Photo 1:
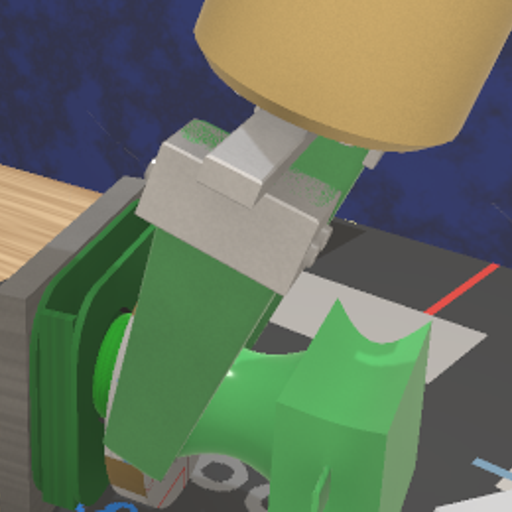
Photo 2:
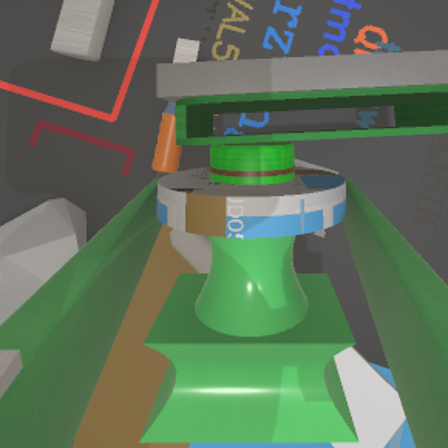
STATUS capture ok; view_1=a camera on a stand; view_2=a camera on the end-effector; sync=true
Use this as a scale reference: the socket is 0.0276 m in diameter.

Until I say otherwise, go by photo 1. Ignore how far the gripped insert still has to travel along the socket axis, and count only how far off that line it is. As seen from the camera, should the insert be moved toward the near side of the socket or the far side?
far
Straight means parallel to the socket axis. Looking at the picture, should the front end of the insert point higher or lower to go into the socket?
lower
